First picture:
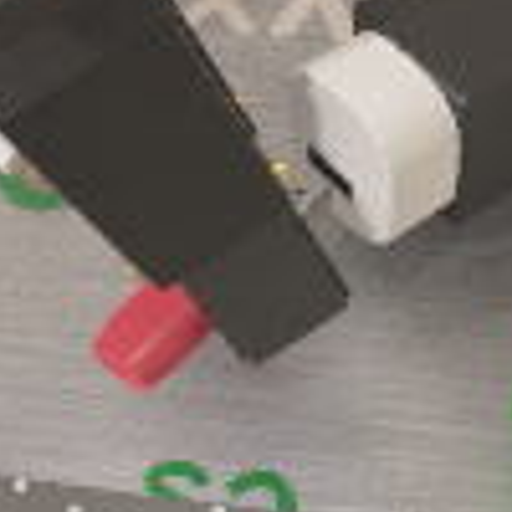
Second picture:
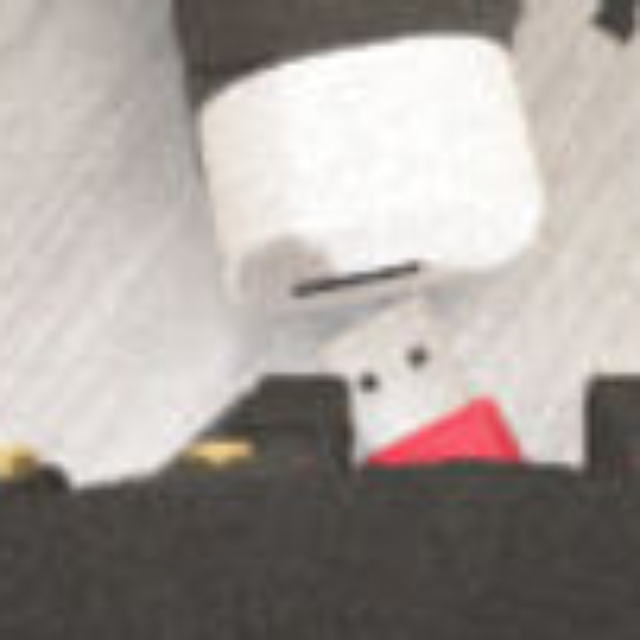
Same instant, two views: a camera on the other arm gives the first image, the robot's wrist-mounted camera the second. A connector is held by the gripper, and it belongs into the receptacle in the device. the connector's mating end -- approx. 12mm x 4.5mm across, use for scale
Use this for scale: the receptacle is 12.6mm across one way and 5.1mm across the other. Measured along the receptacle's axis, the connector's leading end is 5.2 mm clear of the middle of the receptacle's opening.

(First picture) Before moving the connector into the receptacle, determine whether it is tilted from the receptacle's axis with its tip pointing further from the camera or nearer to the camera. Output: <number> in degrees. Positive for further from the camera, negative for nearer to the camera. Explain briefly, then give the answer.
If it were straight, the connector would be seen about 67° from end-on
It's seen about 60° from end-on
Its rear end leans 67 - 60 = 7° nearer to the camera, so its tip points further from the camera
Final answer: +7
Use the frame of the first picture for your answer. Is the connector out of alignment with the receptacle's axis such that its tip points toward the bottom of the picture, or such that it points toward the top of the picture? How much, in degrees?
Up, 12 deg
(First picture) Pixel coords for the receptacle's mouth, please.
(329, 172)
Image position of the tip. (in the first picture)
(307, 175)
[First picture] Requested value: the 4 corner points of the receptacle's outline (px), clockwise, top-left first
(308, 143), (350, 184), (350, 201), (308, 160)
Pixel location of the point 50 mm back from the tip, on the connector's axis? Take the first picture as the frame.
(128, 357)
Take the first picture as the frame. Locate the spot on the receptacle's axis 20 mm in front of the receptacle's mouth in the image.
(243, 225)
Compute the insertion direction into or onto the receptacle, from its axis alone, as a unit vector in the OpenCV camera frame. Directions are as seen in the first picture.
[0.79, -0.48, 0.39]
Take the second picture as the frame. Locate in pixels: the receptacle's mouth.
(356, 278)
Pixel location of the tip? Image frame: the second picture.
(368, 322)
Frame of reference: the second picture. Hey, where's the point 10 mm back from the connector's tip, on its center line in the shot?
(414, 412)
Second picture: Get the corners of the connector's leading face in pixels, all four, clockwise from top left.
(311, 346), (422, 290), (422, 298), (314, 353)
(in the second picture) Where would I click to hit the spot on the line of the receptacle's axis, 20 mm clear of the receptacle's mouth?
(400, 474)
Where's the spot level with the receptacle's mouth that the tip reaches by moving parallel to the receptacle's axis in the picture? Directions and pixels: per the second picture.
(357, 272)
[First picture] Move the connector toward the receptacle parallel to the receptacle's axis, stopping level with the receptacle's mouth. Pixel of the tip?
(329, 161)
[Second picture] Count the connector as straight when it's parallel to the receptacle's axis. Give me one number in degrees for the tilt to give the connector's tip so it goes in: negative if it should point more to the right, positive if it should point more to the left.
-14°
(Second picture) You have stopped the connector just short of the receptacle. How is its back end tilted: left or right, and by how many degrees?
Right, 14°
